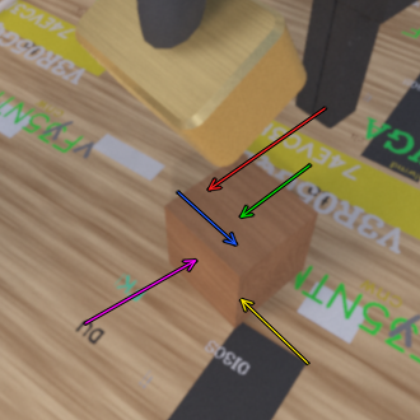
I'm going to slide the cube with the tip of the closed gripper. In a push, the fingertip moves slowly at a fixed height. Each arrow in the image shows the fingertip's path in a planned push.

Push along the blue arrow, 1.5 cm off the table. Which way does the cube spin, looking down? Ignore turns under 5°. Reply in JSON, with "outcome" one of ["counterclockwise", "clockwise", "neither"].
{"outcome": "neither"}
